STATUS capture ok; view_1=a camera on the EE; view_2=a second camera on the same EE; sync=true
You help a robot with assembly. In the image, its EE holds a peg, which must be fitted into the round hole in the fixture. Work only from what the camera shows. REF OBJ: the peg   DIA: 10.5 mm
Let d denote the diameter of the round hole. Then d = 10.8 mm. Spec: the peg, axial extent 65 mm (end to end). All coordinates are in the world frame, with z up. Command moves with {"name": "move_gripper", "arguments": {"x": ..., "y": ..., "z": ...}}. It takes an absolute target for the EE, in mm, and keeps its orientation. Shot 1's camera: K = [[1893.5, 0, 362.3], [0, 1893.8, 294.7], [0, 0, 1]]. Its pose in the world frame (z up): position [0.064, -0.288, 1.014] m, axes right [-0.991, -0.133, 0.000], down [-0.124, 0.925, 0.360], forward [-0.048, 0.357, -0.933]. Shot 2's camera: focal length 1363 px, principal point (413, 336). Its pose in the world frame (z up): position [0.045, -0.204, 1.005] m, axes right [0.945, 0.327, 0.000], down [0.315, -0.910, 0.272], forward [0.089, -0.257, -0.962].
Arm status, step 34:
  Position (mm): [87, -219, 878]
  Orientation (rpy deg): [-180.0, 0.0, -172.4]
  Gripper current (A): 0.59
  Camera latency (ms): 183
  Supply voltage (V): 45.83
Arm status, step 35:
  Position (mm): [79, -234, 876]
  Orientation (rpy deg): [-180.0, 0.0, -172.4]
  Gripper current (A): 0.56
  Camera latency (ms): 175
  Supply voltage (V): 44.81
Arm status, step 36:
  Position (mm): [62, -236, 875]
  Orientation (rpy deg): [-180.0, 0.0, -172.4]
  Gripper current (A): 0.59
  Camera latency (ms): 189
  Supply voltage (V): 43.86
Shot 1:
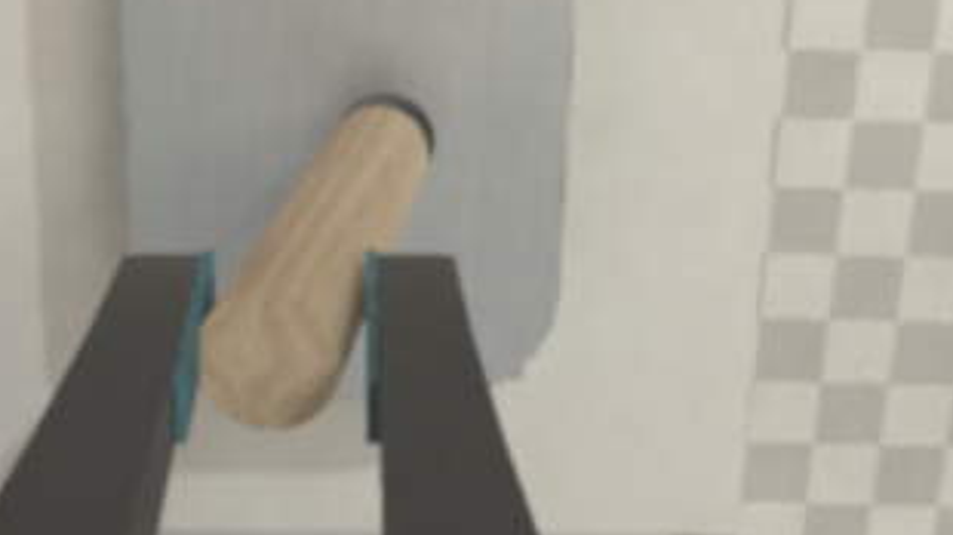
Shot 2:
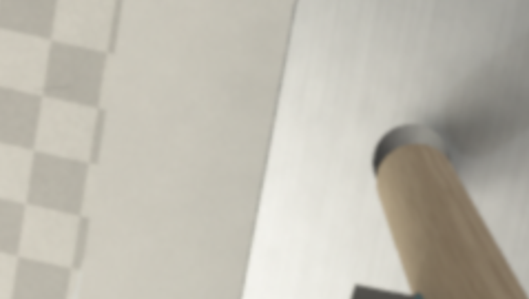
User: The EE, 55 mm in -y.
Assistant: {"name": "move_gripper", "arguments": {"x": 62, "y": -291, "z": 875}}
